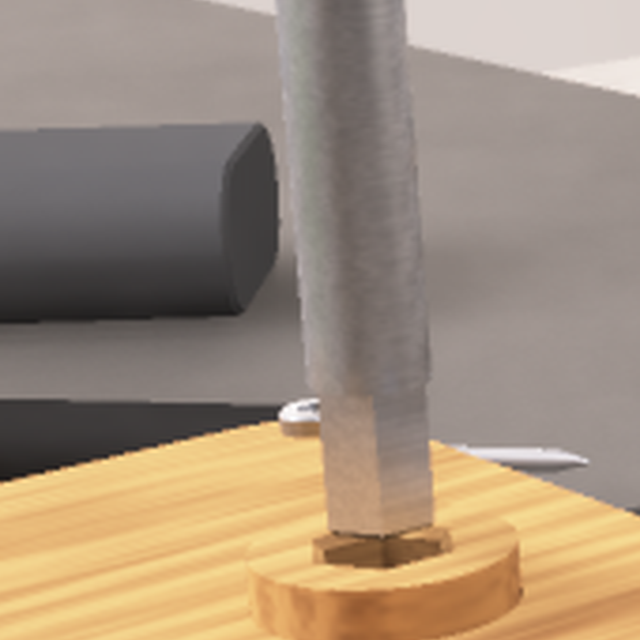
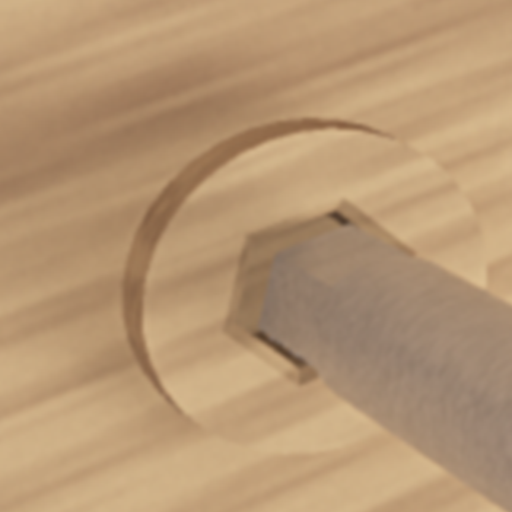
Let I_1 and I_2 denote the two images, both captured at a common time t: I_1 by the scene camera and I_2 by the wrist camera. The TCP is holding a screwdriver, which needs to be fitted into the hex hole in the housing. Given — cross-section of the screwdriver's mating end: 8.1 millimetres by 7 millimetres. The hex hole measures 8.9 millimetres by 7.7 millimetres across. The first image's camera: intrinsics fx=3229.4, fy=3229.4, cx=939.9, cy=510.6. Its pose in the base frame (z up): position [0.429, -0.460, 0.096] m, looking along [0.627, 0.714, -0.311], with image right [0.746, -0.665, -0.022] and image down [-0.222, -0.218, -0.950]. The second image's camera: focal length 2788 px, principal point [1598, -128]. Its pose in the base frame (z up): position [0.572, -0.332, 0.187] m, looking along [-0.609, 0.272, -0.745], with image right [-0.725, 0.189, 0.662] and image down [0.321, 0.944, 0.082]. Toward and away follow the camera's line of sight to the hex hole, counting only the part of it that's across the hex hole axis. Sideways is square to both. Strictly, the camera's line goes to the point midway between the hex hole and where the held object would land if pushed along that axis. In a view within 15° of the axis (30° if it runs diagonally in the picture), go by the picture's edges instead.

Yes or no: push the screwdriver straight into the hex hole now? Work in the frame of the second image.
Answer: Yes. It's lined up and straight, so guide it straight in.
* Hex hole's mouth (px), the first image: [382, 545]
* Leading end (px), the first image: [381, 524]
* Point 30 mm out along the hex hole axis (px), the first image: [347, 101]
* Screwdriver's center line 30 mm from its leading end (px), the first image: [346, 77]
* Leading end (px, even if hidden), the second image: [330, 294]
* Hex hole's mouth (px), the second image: [321, 291]
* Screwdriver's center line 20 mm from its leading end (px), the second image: [460, 373]
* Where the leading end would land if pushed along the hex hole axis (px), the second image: [321, 289]
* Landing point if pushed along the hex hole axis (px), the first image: [383, 545]
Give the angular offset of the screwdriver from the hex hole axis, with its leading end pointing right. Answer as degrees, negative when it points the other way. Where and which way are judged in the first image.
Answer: 0.0
